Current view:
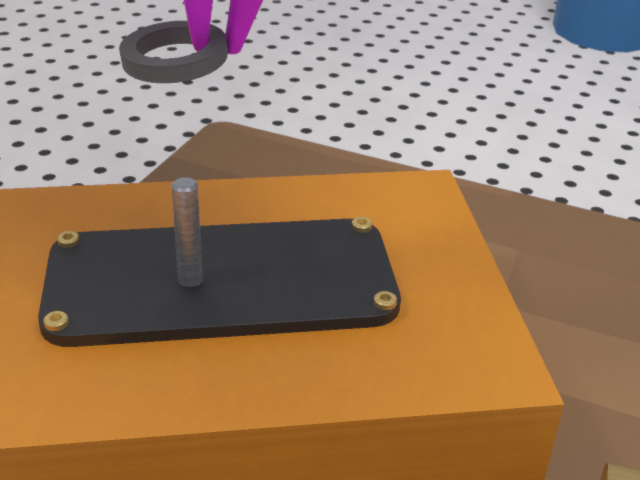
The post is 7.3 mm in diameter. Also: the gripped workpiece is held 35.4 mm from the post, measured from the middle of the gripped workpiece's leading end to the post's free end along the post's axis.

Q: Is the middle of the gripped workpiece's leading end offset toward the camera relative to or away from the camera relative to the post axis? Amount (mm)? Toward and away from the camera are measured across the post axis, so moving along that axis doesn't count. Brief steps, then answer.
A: Leading end at (175, 59), post at (184, 182)
Gap along the axis ≈ 35.4 mm
Pushed straight on, it lands at (182, 177)
Its miss has a component of 5.8 px away from the camera
Scale that way ≈ 1.89 px/mm
Offset = 5.8 / 1.89 = 3.1 mm
=> away, 3.1 mm

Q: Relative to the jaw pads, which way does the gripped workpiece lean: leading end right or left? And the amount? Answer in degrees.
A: right, 12°

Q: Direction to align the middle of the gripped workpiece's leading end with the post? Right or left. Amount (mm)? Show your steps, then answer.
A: Leading end at (175, 59), post at (184, 182)
Gap along the axis ≈ 35.4 mm
Pushed straight on, it lands at (182, 177)
Its miss has a component of 1.5 px left
Scale that way ≈ 3.63 px/mm
Offset = 1.5 / 3.63 = 0.4 mm
=> right, 0.4 mm

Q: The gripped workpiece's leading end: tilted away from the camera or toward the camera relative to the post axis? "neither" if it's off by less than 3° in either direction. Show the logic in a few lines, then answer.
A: If it were straight, the gripped workpiece would be seen about 66° from end-on
It's seen about 65° from end-on
Its top leans 66 - 65 = 1° toward the camera, so its leading end points away from the camera
=> neither

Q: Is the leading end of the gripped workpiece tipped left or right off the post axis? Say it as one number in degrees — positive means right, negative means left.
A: 5

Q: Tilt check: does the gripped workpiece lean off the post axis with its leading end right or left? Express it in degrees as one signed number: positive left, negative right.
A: -5

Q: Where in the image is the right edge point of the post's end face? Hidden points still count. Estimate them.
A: (195, 182)

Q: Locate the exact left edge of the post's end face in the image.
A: (174, 183)

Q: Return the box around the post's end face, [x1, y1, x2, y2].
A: [174, 177, 195, 188]

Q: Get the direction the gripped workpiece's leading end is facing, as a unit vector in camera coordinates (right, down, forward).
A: [0.05, 0.80, 0.60]

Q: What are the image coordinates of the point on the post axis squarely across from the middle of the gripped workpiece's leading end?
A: (177, 64)

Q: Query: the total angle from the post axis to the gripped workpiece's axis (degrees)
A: 5°
